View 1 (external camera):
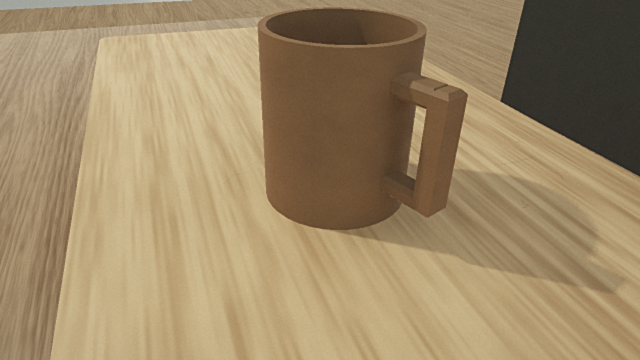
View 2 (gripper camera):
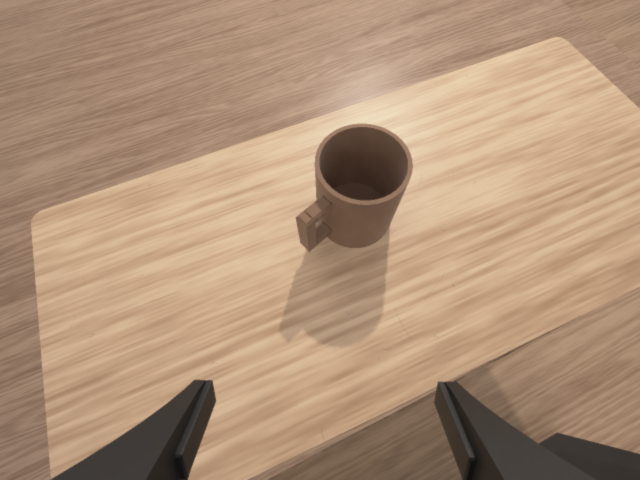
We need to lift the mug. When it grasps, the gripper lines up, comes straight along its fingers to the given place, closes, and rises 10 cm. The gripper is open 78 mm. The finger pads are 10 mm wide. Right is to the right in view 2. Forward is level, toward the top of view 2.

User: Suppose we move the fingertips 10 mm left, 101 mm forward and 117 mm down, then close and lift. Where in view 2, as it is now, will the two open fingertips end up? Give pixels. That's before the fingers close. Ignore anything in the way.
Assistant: (263, 245) and (359, 245)

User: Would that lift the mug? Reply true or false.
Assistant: false

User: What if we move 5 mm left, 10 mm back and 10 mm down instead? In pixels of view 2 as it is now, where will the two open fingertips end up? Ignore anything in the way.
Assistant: (207, 417) and (417, 419)

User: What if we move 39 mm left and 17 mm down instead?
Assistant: (133, 387) and (325, 389)

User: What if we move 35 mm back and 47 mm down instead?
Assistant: (238, 470) and (412, 472)

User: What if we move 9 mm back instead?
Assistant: (211, 417) and (438, 419)

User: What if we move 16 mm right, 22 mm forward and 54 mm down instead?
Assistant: (281, 340) and (427, 340)

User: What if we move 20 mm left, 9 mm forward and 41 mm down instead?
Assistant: (203, 365) and (363, 366)
